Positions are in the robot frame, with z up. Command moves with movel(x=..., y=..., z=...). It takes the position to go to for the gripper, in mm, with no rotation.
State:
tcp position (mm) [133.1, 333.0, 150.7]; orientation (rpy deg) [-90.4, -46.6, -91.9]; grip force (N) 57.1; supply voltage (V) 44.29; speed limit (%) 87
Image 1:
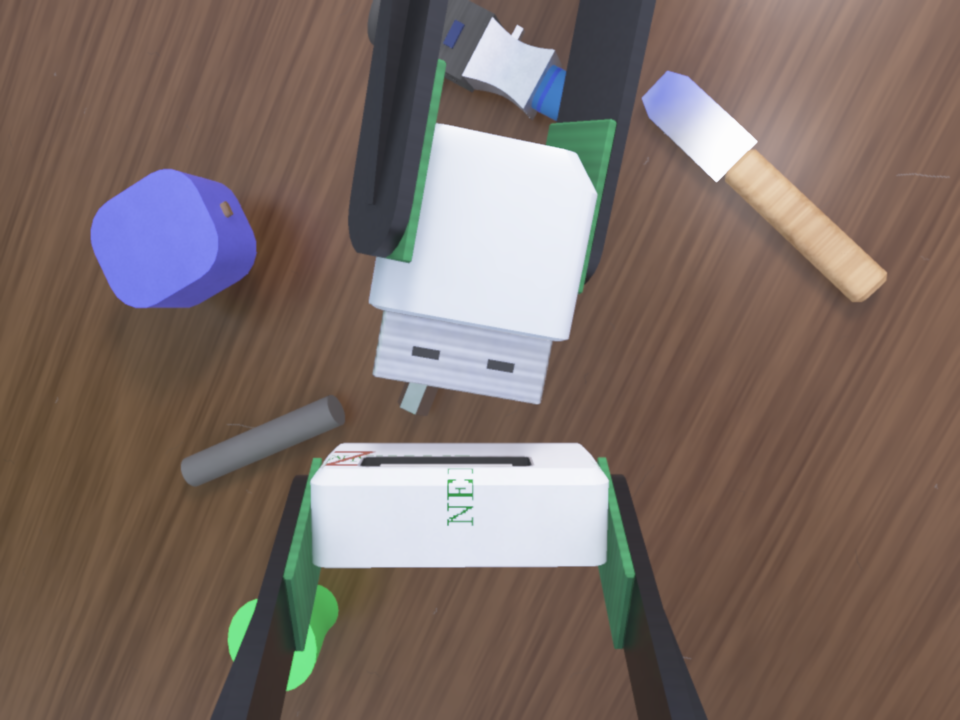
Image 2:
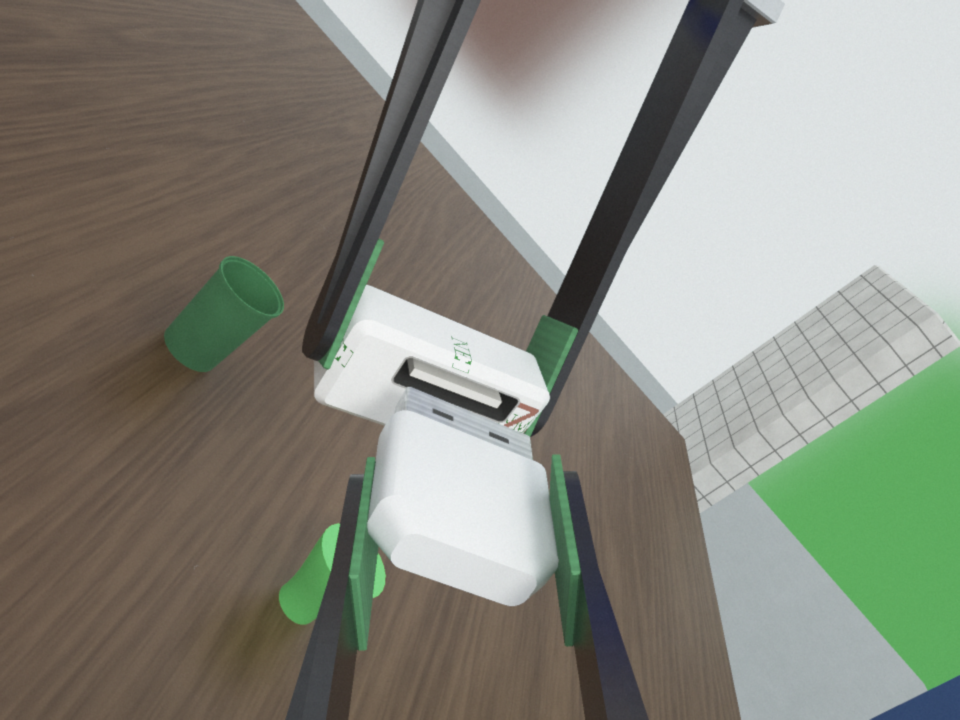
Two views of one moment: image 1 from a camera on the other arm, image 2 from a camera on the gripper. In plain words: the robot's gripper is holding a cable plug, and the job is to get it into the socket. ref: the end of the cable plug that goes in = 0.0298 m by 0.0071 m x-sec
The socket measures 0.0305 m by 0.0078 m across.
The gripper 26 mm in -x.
movel(x=107.1, y=333.0, z=150.7)
